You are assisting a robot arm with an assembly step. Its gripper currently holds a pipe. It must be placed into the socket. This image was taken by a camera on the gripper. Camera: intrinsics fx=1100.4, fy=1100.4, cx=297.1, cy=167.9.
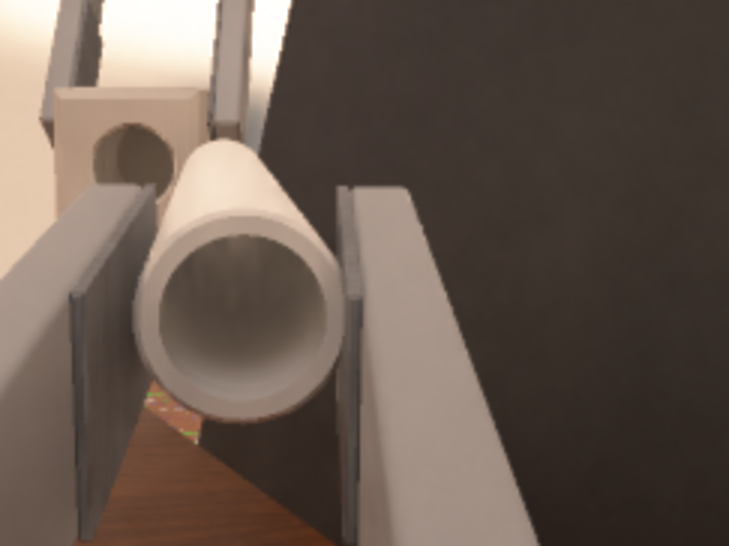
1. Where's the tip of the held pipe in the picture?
x=223, y=182
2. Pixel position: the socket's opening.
x=132, y=167
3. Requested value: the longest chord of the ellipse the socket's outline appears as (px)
82 px
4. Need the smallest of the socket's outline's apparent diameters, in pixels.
80 px
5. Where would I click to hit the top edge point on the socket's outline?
x=132, y=126
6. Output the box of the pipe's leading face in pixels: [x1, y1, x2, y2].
[181, 140, 265, 223]
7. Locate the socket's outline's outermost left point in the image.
x=92, y=167
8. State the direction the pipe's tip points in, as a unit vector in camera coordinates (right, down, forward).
[-0.08, -0.06, 0.99]
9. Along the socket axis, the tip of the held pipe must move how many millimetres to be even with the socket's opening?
Unclear when looking along the axis: probably 4 to 29 mm. A side view would help.
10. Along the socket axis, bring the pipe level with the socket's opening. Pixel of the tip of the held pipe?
x=229, y=176
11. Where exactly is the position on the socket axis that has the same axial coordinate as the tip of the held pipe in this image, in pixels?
x=122, y=171
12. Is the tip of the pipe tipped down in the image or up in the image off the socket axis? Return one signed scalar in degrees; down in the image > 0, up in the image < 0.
1
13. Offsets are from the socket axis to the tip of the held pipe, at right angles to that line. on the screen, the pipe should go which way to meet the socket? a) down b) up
b
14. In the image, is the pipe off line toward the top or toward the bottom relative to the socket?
Toward the bottom
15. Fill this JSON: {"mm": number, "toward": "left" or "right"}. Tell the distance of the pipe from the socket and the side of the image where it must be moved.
{"mm": 20.7, "toward": "left"}
